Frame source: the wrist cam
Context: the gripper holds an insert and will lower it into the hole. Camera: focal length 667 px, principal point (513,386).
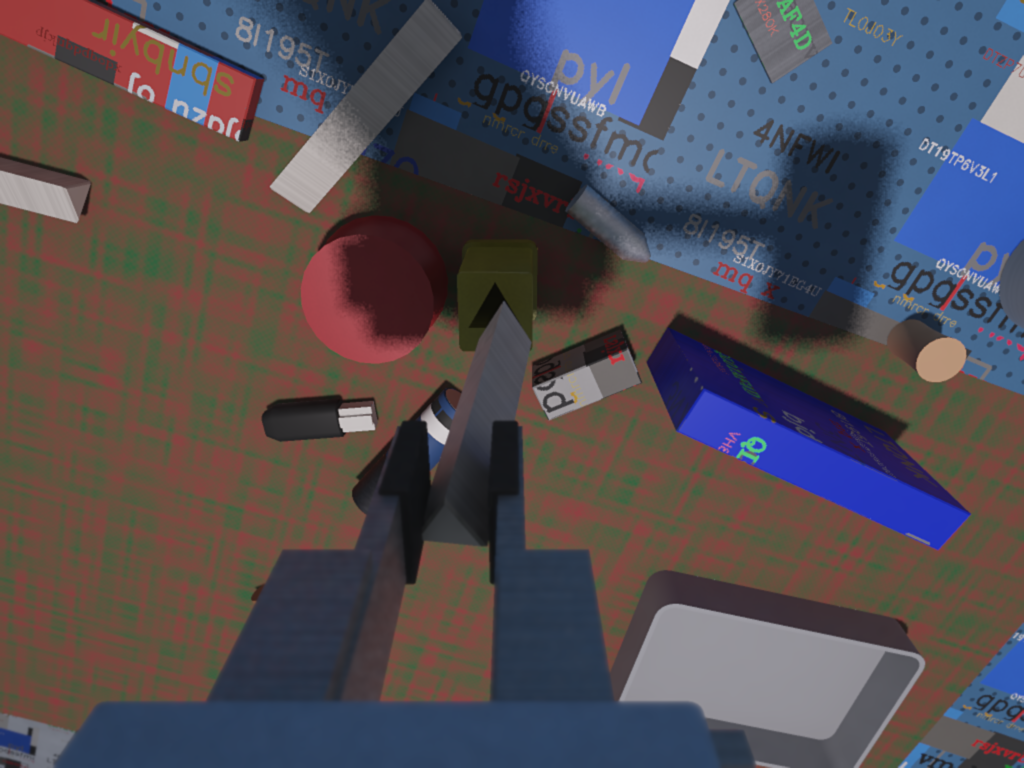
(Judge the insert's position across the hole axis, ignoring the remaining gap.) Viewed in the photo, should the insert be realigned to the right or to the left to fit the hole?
Left

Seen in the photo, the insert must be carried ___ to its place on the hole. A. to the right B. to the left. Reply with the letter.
B

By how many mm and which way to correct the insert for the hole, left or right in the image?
4 mm left

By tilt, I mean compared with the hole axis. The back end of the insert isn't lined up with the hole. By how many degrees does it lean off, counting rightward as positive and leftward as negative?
-5°

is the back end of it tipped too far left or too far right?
left

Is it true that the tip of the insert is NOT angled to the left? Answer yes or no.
yes

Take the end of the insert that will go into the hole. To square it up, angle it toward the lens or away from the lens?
Away from the lens

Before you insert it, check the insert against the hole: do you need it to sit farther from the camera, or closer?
Farther

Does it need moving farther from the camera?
Yes.
